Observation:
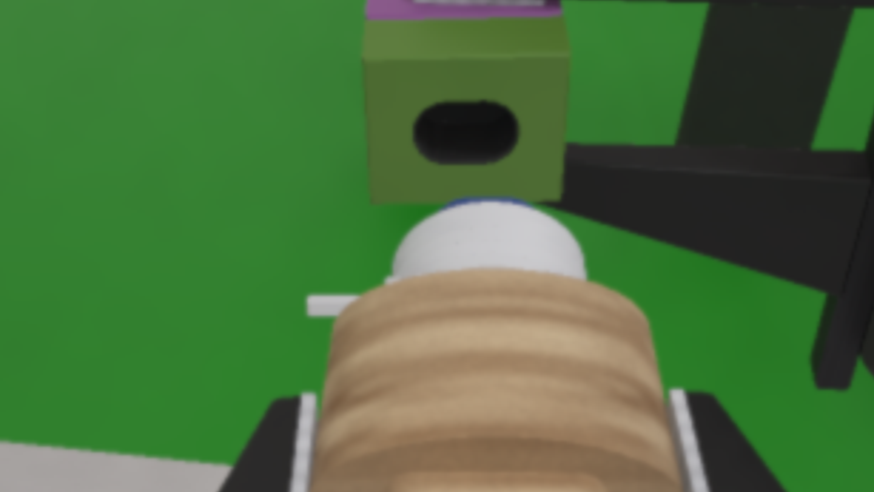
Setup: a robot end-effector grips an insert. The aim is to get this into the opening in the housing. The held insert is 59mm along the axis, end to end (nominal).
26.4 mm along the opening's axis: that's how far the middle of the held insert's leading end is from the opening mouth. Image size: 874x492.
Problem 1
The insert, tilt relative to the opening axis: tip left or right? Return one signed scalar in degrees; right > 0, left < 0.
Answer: 1
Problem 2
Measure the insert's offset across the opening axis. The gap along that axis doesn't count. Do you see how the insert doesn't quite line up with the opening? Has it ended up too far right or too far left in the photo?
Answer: It's ended up too far right.
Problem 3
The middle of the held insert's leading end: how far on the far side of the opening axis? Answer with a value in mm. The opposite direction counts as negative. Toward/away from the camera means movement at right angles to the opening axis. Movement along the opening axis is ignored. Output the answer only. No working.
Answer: -1.8
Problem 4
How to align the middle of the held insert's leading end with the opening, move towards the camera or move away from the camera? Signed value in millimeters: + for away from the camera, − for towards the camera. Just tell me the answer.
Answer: 1.8
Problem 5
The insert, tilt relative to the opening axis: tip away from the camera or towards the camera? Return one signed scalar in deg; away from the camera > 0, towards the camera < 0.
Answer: 3
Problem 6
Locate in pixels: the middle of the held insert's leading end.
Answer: [486, 226]
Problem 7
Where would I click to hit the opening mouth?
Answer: [465, 133]
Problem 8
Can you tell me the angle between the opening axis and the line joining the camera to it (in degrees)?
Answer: 29°
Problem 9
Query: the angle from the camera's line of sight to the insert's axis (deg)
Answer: 30°
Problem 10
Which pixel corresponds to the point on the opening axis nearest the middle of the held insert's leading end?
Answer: [471, 239]
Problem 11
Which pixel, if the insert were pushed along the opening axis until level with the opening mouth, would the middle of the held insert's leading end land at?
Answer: [479, 120]
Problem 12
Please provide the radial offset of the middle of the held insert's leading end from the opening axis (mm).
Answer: 2.7 mm
